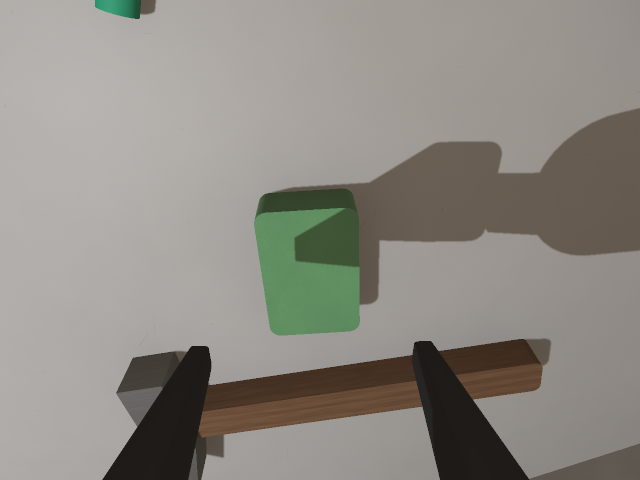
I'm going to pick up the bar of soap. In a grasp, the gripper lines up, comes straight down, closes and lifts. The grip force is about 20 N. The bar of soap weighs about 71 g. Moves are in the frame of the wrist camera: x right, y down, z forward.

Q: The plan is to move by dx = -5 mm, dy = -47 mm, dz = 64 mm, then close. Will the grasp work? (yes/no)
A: yes

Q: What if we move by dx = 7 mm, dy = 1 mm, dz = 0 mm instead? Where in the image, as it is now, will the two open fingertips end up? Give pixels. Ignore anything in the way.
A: [227, 358] and [430, 353]

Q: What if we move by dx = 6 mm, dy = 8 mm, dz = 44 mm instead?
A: [247, 347] and [405, 344]
